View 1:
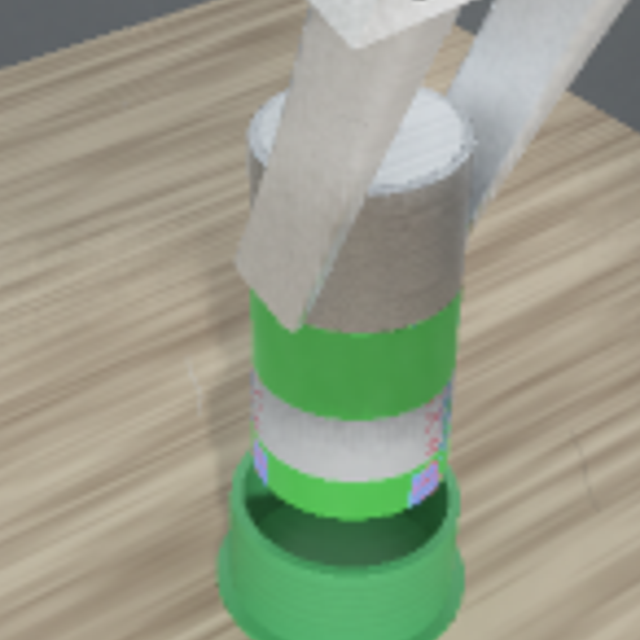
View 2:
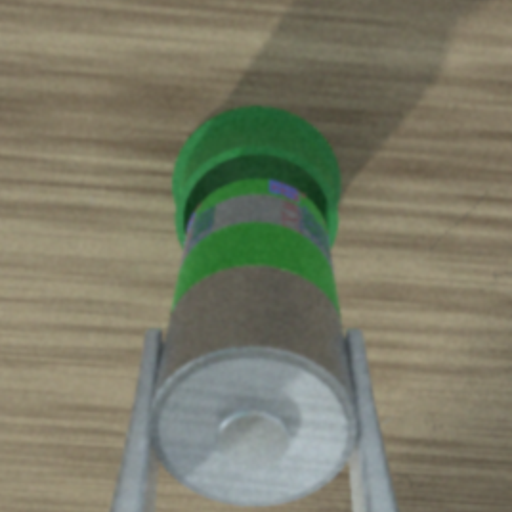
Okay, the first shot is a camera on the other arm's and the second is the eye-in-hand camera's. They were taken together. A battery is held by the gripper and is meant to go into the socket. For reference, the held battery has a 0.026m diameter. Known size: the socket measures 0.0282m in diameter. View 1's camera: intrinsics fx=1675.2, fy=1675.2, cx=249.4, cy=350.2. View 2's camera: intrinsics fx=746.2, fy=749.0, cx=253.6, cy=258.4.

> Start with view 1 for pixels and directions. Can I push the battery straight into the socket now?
Yes. It's lined up and straight, so guide it straight in.
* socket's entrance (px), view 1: (345, 492)
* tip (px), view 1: (350, 452)
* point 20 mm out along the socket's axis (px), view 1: (353, 379)
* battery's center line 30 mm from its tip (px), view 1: (356, 270)
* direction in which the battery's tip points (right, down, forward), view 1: [0.01, 0.78, 0.63]
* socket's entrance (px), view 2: (256, 223)
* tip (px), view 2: (257, 243)
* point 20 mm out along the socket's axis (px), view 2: (257, 278)
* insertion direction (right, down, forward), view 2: [0.00, -0.51, 0.86]
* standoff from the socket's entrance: 7.5 mm
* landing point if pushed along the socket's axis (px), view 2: (257, 224)
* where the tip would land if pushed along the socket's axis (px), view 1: (347, 493)
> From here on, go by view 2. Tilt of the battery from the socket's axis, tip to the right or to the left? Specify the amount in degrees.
right, 1 degree
